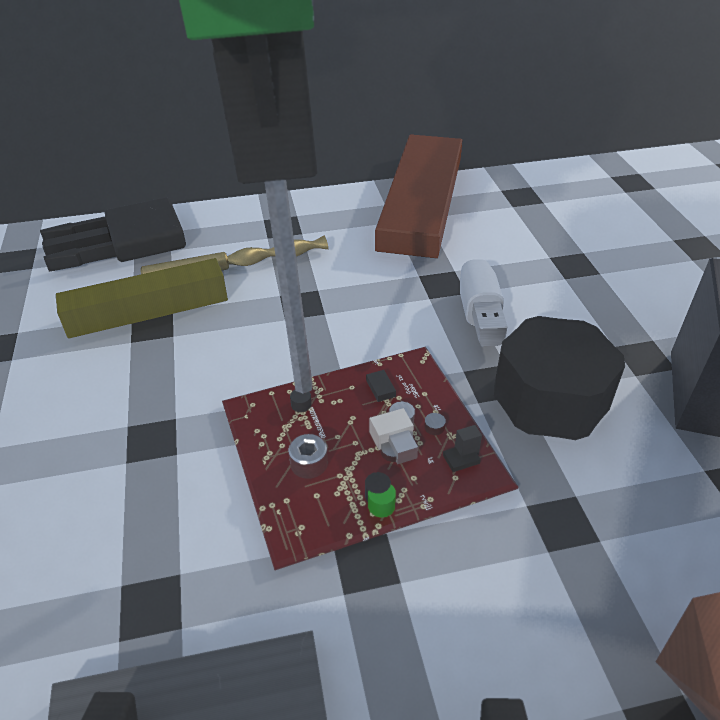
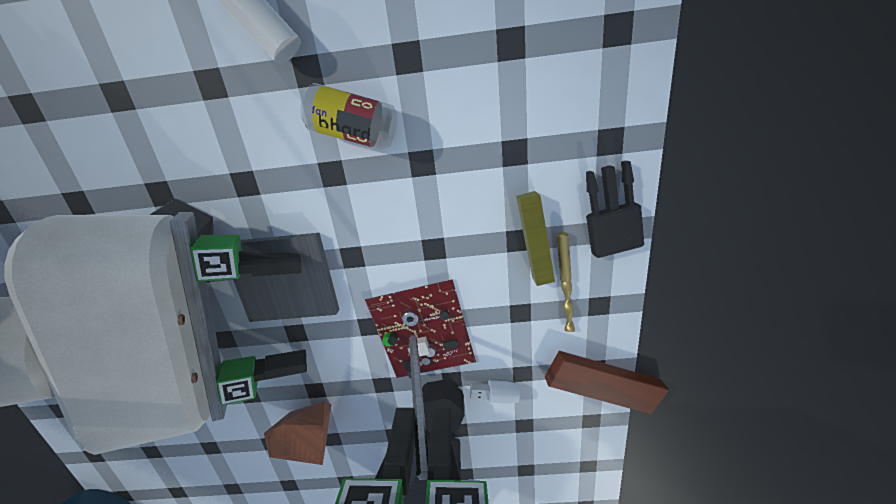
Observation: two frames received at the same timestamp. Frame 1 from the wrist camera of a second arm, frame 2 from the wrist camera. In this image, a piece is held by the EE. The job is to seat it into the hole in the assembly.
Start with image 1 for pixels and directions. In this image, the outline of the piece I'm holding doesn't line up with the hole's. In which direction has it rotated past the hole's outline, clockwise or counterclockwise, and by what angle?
Clockwise, 24°.
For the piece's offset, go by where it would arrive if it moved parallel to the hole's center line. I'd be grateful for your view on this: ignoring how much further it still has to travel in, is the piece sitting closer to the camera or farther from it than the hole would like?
farther
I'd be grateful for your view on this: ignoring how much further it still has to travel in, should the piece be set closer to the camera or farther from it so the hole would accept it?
closer
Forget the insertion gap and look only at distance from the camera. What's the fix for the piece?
Move it toward the camera.
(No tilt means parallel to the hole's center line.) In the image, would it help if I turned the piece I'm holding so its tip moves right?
No
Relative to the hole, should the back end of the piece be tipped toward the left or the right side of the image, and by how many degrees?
Toward the right side, 2 degrees
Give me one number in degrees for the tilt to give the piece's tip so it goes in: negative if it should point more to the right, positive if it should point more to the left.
+2°
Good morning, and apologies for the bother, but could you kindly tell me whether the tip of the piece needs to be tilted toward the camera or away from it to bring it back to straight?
Away
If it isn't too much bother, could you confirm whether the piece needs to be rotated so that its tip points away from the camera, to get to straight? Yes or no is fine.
Yes
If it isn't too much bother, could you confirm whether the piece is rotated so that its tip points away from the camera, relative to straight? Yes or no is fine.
No
